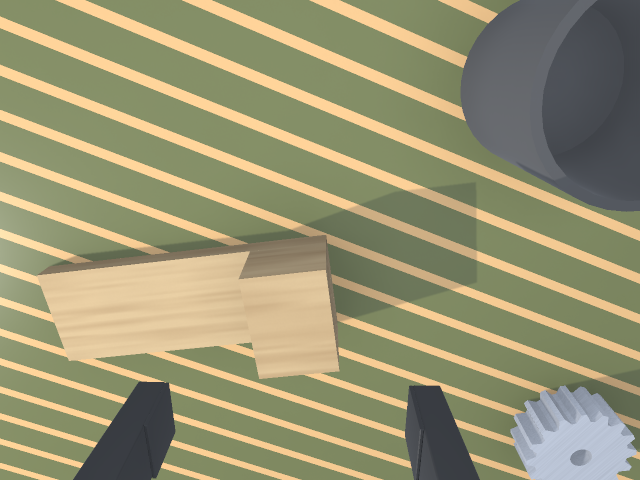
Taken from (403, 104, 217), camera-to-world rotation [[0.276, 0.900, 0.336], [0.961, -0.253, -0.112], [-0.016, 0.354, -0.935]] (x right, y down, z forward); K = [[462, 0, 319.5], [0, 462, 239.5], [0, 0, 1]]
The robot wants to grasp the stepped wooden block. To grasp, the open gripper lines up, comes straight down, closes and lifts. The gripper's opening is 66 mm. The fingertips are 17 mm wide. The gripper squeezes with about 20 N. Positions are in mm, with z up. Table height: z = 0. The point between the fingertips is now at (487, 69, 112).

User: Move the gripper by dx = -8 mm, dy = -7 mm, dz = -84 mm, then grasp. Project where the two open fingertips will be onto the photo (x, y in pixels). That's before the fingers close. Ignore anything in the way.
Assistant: (210, 267) and (357, 269)

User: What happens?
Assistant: It's held firmly, and lifts cleanly.

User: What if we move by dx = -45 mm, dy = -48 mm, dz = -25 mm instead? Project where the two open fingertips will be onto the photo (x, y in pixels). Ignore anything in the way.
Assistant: (0, 273) and (211, 275)

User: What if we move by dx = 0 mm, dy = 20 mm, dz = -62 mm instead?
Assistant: (265, 290) and (430, 292)

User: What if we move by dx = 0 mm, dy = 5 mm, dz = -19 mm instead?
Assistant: (205, 362) and (412, 365)

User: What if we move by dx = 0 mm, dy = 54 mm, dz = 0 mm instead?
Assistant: (358, 364) and (605, 367)

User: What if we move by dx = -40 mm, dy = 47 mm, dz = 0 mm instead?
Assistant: (288, 237) and (563, 239)

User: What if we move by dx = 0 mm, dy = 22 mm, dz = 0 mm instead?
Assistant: (245, 390) and (484, 393)

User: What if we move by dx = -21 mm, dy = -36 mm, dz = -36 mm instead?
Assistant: (87, 309) and (276, 311)

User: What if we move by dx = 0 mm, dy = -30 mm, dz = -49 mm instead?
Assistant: (142, 336) and (311, 338)
